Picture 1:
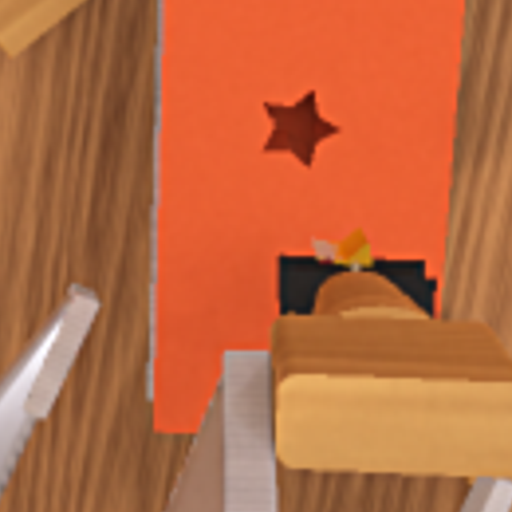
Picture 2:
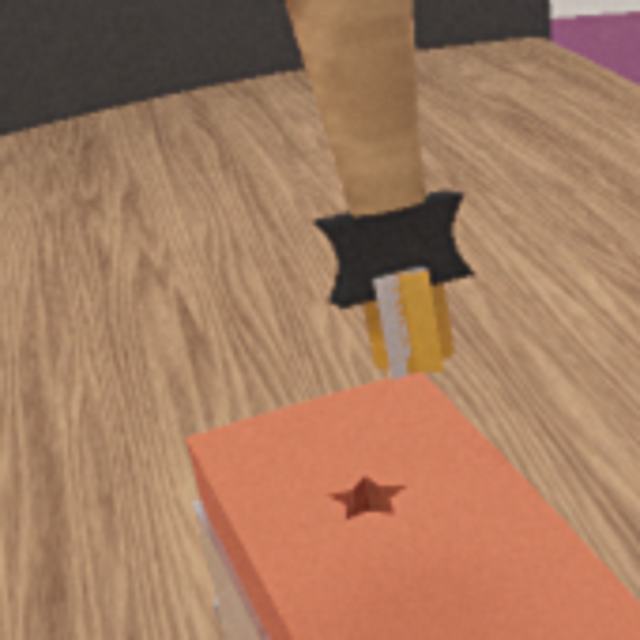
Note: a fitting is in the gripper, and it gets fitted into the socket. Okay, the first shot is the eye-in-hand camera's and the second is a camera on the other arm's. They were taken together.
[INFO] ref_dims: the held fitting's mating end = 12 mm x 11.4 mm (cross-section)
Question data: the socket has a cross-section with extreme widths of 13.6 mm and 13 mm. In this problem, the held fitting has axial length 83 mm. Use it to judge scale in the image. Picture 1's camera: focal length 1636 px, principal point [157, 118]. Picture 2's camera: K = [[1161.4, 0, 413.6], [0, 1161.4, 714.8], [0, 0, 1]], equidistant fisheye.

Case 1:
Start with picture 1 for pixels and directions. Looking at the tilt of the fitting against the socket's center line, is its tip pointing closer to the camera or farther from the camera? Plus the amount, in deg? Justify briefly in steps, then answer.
Tip at [344, 264]
50 mm back along its center line: [375, 344]
If it were straight, that would be at [374, 420]
The difference has a component of 71.1 px closer to the camera
At about 7.77 px/mm, that's 71.1 / 7.77 = 9.2 mm
Its rear end leans asin(9.2 / 50) = 11° that way, so its tip points farther from the camera
So: 11° farther
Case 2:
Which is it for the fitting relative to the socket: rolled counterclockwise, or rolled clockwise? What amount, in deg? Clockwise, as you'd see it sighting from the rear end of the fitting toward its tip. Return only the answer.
0°
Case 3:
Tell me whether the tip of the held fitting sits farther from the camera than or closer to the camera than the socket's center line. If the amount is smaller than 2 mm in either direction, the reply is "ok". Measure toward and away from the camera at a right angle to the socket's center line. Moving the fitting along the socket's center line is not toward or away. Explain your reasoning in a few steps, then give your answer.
Picture 1: tip at [344, 264], socket at [298, 128]
Picture 2: tip at [416, 365], socket at [367, 498]
Let g be the gap along the axis, d the offset away from picture 1's camera, and s the offset to the right in picture 1
s ≈ 3.6 mm
In picture 1 it looks 20.8 mm out along the axis: 0.29 g + 0.96 d - 0.02 s = 20.8
In picture 2 it looks 18.3 mm out along the axis: 0.83 g - 0.49 d + 0.27 s = 18.3
Solving: g = 28.6 mm, d = 13.1 mm
So: Farther
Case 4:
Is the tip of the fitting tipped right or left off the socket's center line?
Left
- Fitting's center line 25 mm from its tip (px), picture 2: [386, 199]
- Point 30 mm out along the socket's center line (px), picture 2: [346, 337]
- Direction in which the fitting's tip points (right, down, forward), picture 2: [0.16, 0.80, 0.57]
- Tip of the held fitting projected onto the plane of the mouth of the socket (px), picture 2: [431, 523]
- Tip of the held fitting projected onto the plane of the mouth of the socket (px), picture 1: [332, 200]
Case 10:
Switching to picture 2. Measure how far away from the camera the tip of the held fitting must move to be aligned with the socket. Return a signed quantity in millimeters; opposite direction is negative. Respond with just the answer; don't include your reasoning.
+9.4
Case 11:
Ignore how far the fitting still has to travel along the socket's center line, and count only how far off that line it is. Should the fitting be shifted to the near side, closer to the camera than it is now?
No
